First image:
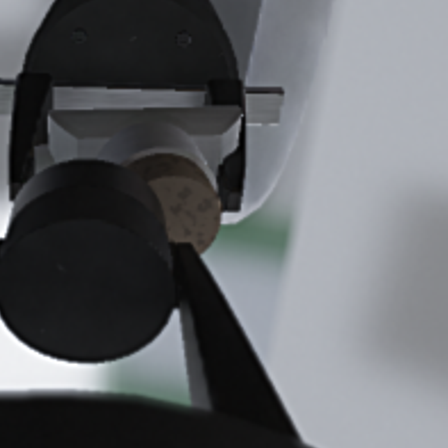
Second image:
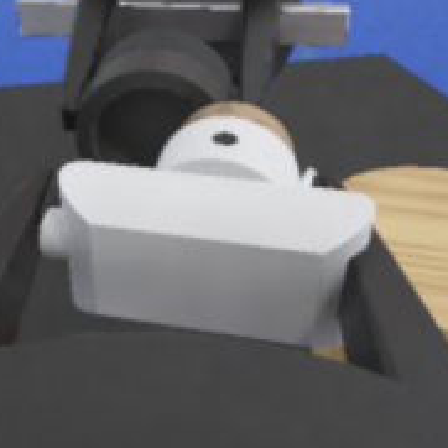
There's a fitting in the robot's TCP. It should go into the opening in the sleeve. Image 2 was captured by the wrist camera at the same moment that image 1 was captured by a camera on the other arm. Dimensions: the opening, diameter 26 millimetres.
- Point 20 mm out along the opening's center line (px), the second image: (140, 195)
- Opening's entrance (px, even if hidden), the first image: (87, 229)
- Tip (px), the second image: (234, 153)
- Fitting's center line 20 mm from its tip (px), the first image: (151, 183)
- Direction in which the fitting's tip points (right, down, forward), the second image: [0.20, -0.54, 0.82]
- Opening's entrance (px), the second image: (152, 143)
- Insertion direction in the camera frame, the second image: [0.08, -0.55, 0.83]
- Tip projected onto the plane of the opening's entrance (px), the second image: (234, 149)
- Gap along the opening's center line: 0.2 cm
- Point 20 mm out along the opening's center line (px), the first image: (89, 186)
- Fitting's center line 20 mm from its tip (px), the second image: (220, 207)

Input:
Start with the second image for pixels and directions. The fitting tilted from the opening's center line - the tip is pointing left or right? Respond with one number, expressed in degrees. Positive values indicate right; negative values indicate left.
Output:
+7

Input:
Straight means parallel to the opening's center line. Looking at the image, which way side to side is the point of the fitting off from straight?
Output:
Right
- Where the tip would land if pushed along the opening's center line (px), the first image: (168, 229)
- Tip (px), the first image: (167, 225)

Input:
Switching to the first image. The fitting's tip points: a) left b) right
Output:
b
